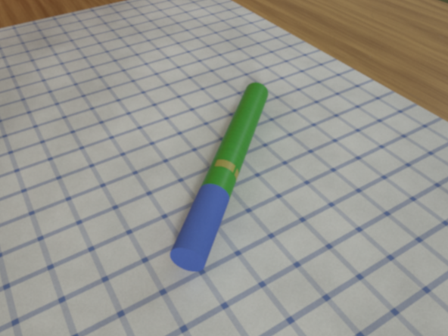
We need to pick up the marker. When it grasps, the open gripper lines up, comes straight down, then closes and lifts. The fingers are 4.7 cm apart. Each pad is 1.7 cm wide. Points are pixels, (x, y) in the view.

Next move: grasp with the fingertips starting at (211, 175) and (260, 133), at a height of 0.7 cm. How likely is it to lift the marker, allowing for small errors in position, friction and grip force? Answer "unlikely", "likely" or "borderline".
unlikely
